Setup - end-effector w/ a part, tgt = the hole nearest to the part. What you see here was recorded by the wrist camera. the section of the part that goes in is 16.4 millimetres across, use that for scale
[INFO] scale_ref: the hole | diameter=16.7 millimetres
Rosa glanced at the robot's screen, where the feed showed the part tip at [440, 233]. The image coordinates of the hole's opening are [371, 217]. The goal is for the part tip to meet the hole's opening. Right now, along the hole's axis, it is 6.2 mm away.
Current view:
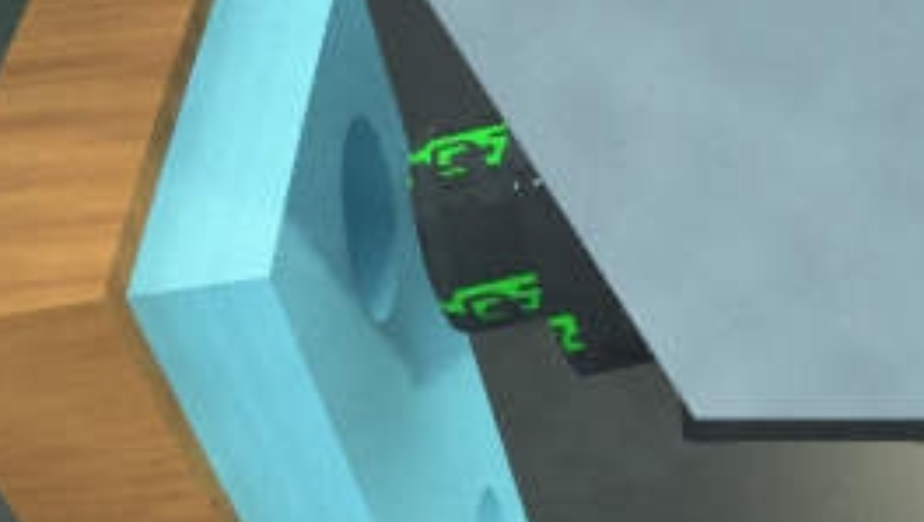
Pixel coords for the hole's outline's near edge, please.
[343, 220]
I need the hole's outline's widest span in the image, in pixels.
207 px
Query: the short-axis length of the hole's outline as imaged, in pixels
52 px
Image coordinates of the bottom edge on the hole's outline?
[382, 320]
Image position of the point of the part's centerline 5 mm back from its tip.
[502, 219]
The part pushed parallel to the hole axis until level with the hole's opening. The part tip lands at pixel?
[363, 243]
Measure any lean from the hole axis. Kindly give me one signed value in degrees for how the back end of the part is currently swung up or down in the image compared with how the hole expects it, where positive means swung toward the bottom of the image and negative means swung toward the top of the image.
-6°
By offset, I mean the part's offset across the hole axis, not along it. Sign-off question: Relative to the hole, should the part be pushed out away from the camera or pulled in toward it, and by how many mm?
Out away from the camera, 3.4 mm
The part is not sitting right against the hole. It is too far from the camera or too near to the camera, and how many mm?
Too near to the camera, by 3.4 mm.
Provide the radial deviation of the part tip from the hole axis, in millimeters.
3.9 mm
